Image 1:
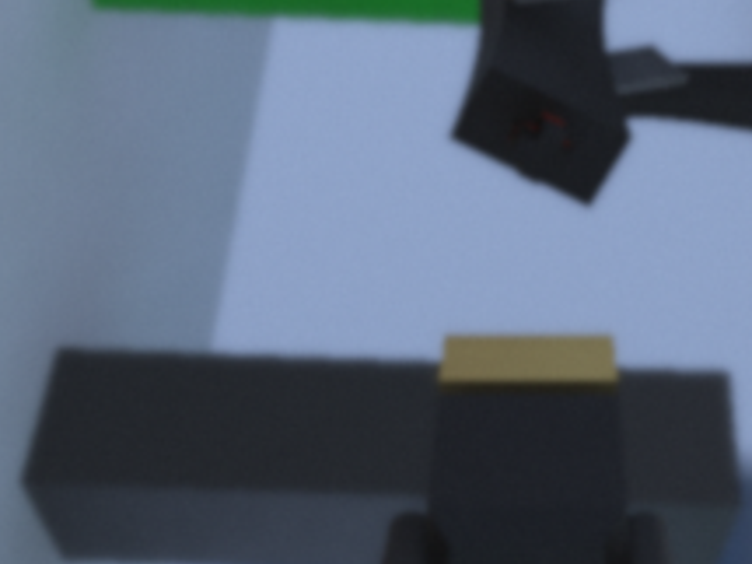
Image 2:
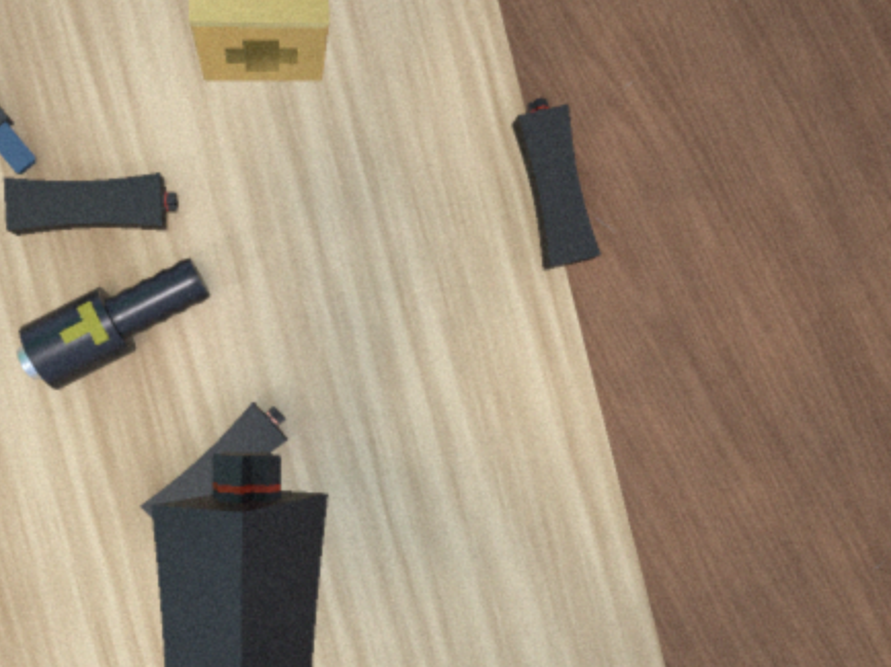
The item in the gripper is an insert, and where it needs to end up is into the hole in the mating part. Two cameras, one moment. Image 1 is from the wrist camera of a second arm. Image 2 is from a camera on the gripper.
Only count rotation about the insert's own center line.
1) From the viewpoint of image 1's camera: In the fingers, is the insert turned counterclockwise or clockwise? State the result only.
Clockwise

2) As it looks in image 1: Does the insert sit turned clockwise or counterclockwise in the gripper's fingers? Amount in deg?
Clockwise, 28 degrees

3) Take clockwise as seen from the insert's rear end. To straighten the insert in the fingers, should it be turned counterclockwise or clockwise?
Clockwise
